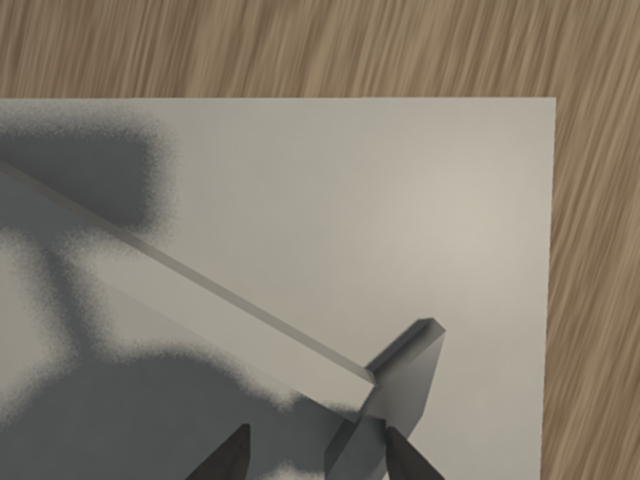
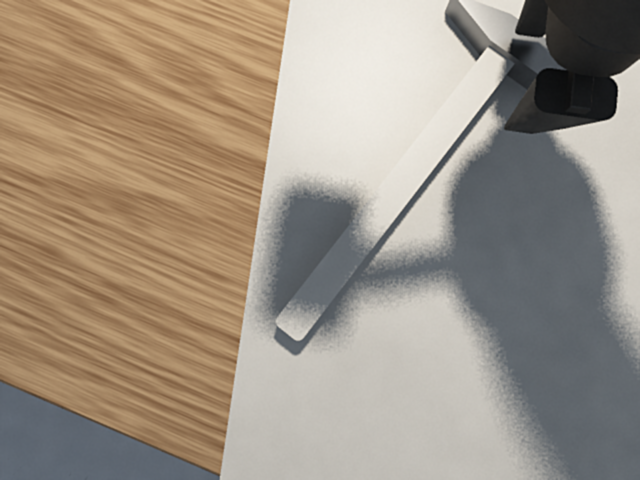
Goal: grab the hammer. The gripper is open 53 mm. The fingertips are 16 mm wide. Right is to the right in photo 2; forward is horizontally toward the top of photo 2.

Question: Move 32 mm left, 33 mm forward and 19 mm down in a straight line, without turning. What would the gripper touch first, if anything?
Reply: The hammer
